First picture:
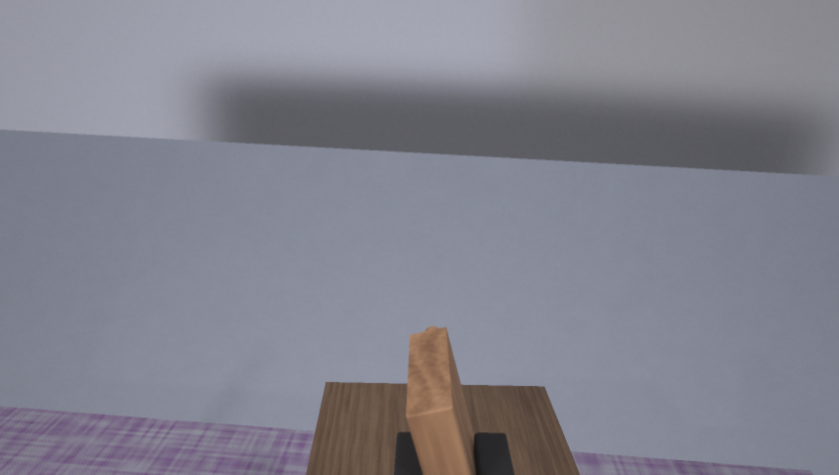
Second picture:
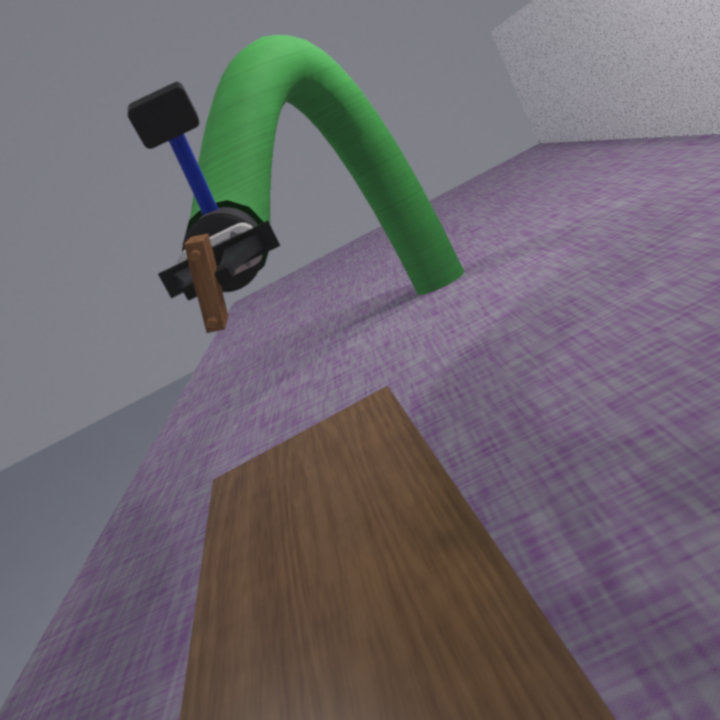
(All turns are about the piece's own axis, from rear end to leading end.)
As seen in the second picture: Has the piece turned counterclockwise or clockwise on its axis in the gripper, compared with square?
clockwise

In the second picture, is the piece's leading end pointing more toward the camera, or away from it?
toward

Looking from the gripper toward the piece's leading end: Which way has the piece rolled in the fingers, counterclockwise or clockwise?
counterclockwise
